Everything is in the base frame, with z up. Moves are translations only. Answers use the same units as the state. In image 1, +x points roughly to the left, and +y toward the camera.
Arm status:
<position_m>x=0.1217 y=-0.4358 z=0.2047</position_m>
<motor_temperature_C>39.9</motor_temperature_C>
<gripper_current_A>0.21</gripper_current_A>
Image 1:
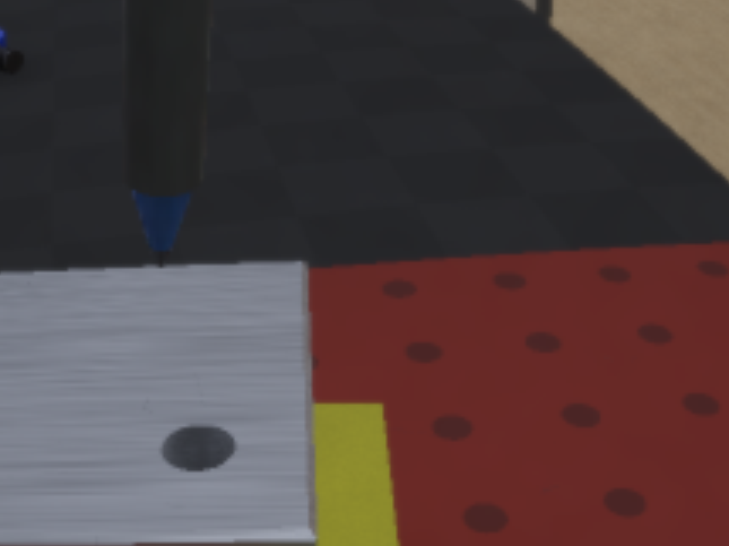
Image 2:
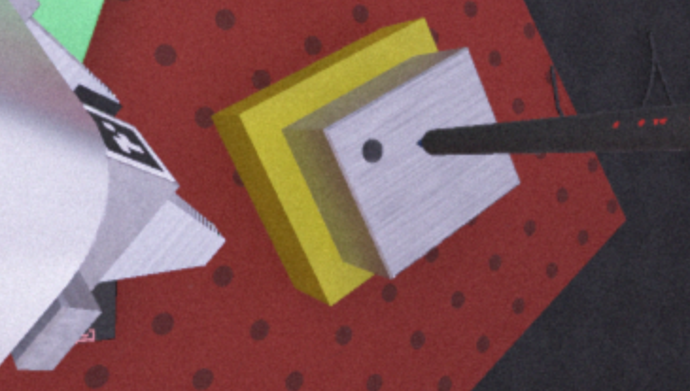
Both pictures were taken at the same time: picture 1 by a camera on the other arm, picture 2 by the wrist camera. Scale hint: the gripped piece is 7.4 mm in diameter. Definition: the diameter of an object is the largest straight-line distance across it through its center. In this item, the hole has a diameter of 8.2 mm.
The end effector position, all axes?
x=0.1217 y=-0.4358 z=0.2047

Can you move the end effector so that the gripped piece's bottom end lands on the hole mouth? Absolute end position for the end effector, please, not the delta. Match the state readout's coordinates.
x=0.1200 y=-0.4383 z=0.1805

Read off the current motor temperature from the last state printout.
39.9 C
